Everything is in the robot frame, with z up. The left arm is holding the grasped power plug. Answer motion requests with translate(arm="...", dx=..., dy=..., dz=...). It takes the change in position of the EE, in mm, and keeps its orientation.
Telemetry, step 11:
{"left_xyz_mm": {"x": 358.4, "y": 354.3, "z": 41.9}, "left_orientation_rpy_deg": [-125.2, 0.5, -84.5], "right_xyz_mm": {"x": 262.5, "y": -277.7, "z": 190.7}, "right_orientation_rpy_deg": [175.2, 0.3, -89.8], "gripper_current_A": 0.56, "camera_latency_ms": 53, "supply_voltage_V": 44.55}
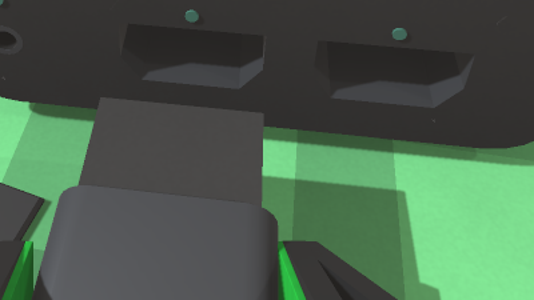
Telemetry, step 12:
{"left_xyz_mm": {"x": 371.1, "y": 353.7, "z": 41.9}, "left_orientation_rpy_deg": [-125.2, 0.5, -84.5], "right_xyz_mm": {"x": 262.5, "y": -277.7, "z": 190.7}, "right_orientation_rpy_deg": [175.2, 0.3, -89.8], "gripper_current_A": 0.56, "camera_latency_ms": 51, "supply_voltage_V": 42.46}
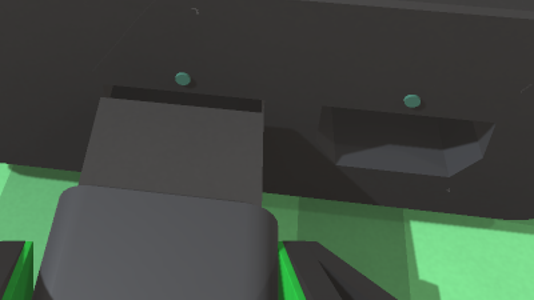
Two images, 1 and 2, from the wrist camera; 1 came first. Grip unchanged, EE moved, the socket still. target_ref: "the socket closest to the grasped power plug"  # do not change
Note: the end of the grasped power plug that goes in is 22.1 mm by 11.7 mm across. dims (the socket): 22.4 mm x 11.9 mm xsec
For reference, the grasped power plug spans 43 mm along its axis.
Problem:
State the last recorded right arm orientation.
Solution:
[175.2, 0.3, -89.8]
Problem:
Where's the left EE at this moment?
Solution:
{"x": 371.1, "y": 353.7, "z": 41.9}
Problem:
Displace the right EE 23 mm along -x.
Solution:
translate(arm="right", dx=-23.0, dy=0.0, dz=0.0)
